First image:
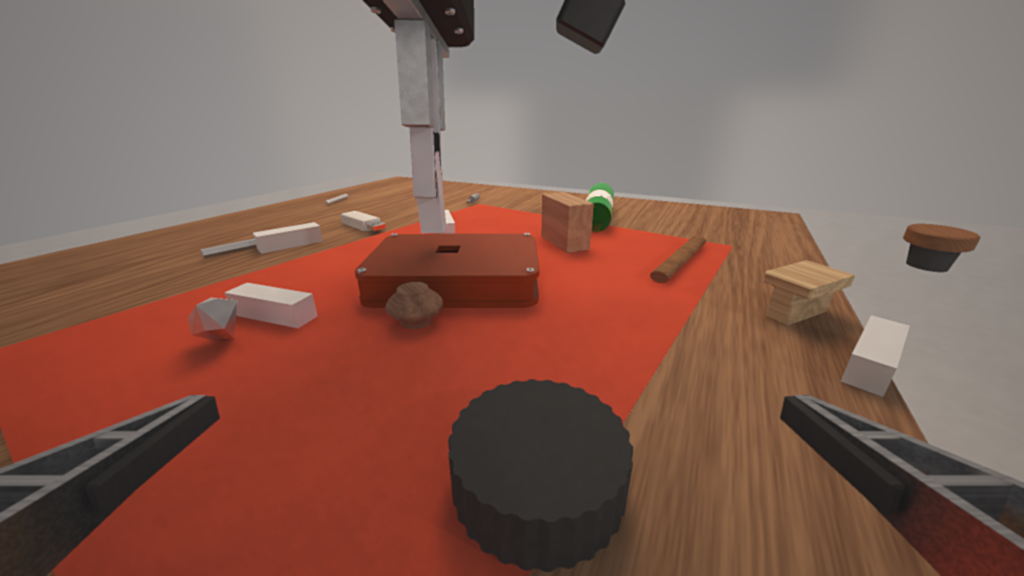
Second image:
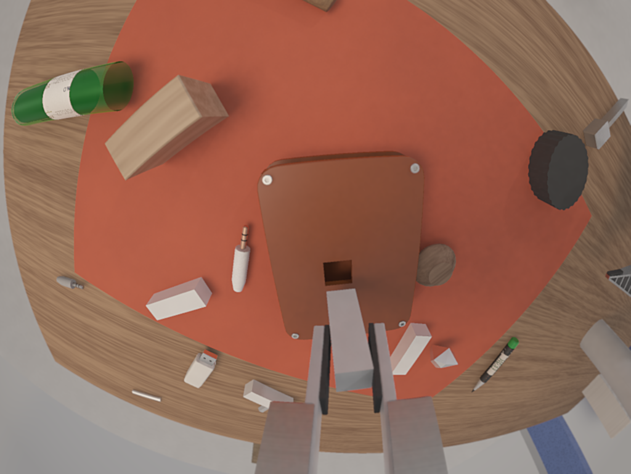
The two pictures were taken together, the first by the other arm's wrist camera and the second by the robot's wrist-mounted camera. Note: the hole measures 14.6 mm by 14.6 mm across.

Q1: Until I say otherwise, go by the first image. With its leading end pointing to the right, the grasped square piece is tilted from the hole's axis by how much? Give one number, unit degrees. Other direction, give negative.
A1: 2
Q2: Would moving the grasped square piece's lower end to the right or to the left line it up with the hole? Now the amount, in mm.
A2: 7.8 mm right
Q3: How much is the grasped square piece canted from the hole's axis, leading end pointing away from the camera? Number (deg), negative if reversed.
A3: 0
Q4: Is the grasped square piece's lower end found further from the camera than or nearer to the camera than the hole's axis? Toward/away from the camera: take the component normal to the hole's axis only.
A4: Further
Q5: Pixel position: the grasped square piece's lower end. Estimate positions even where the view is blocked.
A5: (434, 229)
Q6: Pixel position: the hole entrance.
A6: (448, 248)
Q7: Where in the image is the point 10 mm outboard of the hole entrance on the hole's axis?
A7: (447, 234)
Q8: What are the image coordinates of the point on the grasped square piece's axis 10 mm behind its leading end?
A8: (432, 214)
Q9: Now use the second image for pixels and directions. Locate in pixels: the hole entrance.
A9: (338, 273)
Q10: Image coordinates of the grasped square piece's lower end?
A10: (341, 300)
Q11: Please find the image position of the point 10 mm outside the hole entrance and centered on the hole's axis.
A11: (340, 284)
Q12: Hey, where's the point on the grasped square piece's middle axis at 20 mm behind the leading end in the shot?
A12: (346, 330)
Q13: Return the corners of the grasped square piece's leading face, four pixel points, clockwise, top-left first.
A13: (326, 291), (354, 288), (355, 309), (328, 312)
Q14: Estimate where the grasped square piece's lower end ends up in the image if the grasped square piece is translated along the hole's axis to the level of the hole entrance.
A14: (338, 285)
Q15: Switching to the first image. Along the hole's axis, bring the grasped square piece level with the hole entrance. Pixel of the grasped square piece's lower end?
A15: (435, 248)
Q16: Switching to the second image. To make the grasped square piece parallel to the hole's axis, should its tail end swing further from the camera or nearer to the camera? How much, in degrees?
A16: 2° nearer
